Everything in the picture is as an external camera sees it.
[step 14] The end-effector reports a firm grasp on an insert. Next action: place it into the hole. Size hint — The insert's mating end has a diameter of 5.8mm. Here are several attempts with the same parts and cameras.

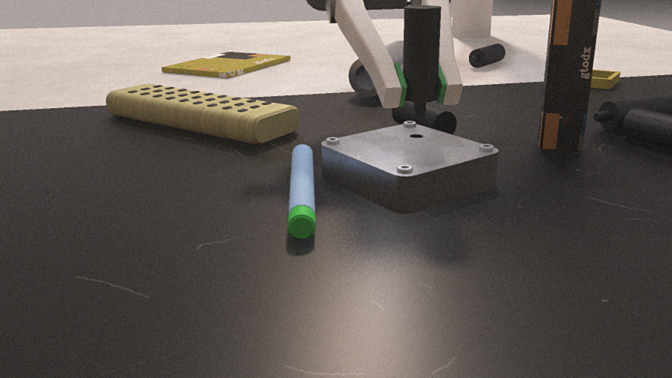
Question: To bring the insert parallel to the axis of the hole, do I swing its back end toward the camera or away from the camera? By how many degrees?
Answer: 0°

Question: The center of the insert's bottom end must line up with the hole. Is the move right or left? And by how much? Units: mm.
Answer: 1 mm left

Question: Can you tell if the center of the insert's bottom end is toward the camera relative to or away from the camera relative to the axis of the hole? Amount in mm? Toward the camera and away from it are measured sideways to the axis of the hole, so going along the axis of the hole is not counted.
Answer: 3 mm away
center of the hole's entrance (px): [416, 136]
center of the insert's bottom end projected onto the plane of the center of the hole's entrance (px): [418, 134]

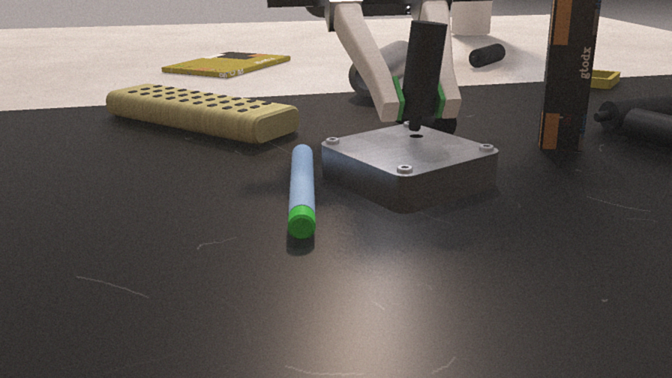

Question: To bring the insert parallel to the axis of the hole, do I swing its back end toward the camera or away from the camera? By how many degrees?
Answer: 2° toward

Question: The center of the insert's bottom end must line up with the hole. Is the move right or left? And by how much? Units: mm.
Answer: 1 mm right

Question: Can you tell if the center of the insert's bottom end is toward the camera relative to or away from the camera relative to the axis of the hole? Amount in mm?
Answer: 2 mm away
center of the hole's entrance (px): [416, 136]
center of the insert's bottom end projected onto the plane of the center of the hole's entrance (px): [413, 134]

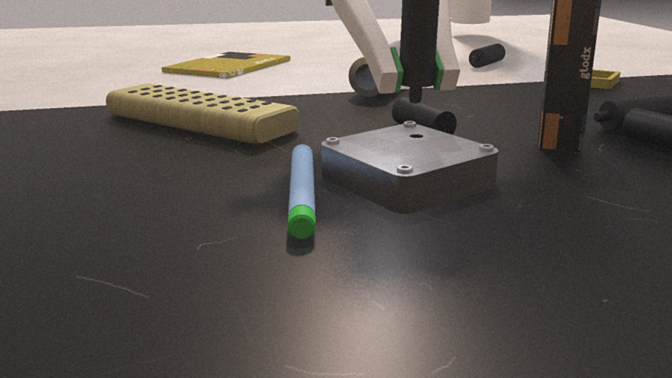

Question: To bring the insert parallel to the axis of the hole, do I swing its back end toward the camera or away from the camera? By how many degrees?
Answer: 0°

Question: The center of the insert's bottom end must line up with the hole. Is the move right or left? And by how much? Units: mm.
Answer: 1 mm right

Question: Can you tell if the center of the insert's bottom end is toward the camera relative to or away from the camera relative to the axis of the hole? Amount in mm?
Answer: 1 mm away
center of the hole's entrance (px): [416, 136]
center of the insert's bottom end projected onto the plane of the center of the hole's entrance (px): [414, 135]

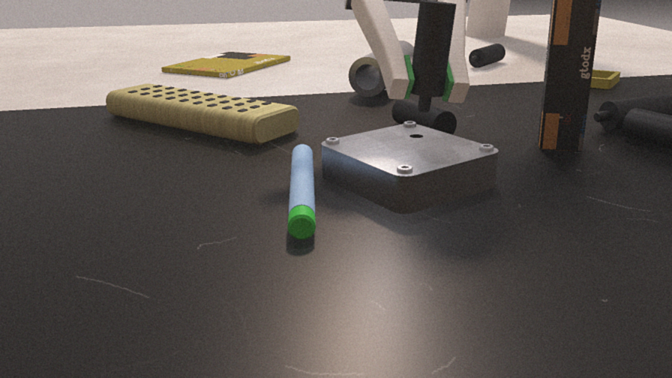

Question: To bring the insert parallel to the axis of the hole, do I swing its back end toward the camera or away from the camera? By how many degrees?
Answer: 2° toward

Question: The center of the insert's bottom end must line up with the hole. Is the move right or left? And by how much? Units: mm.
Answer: 3 mm left

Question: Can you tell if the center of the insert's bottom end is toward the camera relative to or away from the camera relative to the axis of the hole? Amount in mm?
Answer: 6 mm away
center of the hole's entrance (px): [416, 136]
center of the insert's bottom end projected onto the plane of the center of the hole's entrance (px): [422, 132]

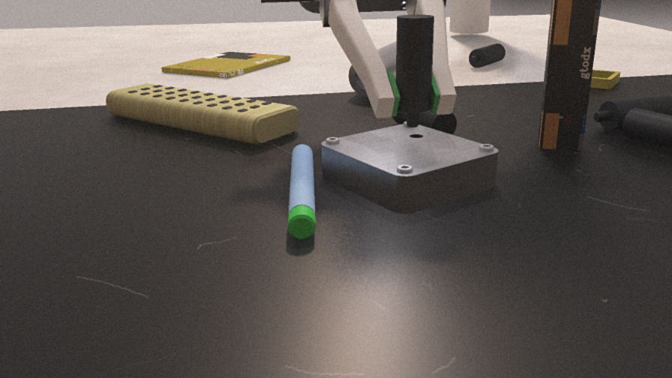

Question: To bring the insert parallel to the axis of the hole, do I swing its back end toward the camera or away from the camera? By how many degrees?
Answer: 0°

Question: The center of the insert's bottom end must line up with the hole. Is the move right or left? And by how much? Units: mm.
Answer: 2 mm right

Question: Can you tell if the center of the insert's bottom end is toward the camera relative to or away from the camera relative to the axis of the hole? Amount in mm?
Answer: 1 mm toward
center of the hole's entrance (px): [416, 136]
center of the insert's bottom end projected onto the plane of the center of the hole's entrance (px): [412, 136]

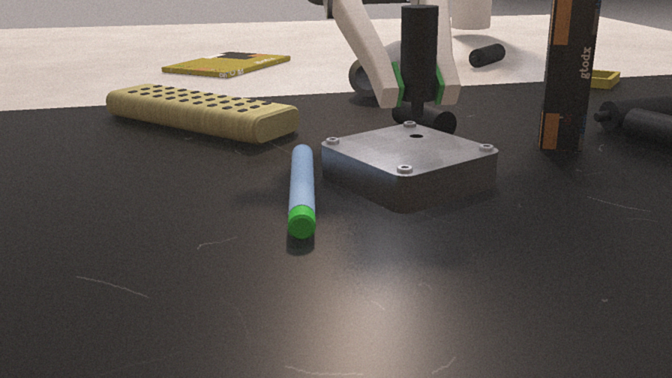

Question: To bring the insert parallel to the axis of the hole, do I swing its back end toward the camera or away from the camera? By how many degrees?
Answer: 0°

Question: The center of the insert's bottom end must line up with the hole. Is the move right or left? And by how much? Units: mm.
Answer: 0 mm

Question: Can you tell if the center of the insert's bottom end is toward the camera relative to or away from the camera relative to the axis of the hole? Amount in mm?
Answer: 0 mm
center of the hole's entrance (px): [416, 136]
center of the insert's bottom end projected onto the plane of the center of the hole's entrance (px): [416, 136]

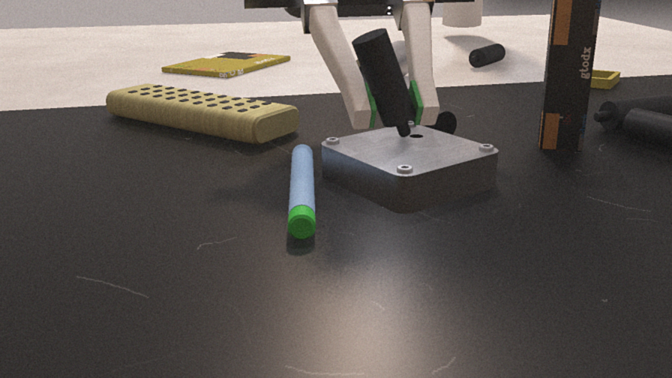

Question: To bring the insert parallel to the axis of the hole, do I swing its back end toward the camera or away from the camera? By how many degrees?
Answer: 8° away

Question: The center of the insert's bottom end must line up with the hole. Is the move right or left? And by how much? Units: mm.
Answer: 5 mm right

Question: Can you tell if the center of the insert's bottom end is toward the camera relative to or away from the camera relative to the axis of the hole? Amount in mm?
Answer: 1 mm toward
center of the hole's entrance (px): [416, 136]
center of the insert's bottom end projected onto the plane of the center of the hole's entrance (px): [405, 136]

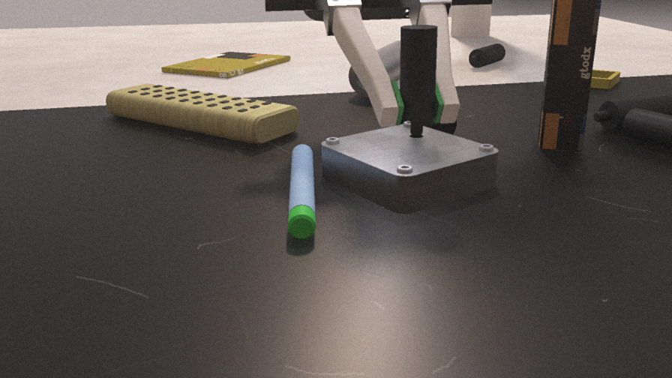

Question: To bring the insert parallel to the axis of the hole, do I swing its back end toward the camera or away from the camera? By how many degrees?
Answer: 0°

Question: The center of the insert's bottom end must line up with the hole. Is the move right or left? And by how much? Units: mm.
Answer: 0 mm

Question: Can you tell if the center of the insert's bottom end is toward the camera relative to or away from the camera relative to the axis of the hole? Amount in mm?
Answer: 0 mm
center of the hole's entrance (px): [416, 136]
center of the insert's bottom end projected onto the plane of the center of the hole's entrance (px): [416, 136]
